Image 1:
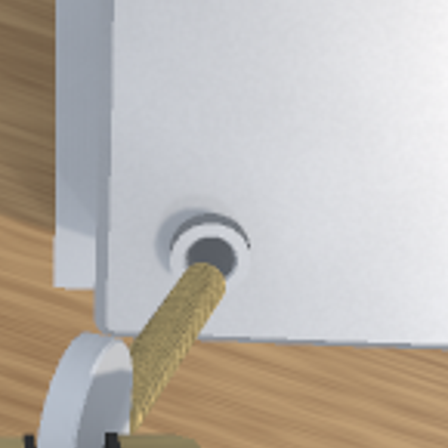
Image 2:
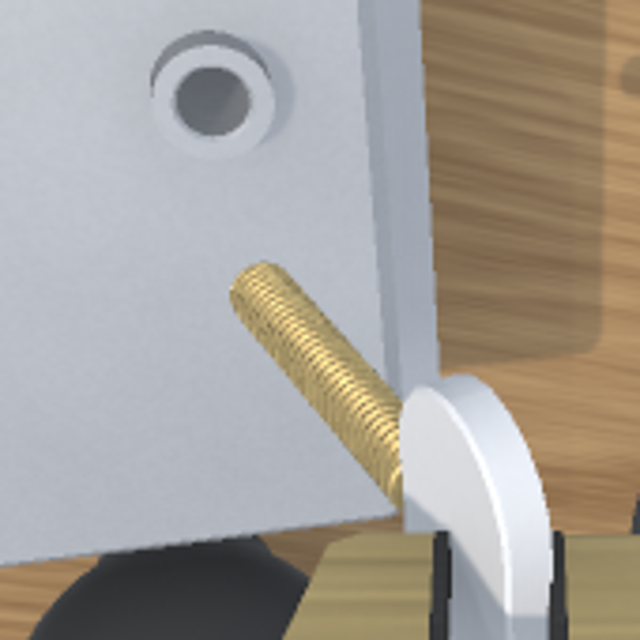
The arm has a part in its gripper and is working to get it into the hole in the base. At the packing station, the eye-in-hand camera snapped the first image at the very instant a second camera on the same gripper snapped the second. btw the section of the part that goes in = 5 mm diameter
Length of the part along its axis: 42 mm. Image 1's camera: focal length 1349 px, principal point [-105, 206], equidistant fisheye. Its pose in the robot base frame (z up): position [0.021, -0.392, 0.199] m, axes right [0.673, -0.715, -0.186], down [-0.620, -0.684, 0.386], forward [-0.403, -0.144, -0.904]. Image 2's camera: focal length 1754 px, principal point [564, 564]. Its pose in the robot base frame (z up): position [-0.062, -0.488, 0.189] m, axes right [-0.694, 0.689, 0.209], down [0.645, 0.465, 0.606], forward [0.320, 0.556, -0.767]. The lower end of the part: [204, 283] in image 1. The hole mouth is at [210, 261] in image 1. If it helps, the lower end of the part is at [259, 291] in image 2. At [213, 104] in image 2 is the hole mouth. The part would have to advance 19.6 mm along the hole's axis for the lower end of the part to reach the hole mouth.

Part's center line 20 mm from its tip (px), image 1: [143, 371]
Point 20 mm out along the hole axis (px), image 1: [214, 340]
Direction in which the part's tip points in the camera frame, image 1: [0.47, -0.36, 0.81]
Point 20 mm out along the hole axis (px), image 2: [228, 216]
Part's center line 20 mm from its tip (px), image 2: [370, 420]
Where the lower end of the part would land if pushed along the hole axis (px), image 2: [241, 176]
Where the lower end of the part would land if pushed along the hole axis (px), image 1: [200, 210]

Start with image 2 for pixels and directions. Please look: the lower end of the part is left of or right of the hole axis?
Right

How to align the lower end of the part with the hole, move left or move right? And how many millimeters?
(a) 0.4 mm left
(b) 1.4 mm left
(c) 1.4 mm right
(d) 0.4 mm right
b

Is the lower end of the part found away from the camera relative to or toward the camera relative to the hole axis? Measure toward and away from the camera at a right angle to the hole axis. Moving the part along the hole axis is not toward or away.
Away

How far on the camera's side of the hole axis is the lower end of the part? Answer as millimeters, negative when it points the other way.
-6.5

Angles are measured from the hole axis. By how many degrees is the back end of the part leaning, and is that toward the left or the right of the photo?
17°, toward the right.

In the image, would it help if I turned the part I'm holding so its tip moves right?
Yes
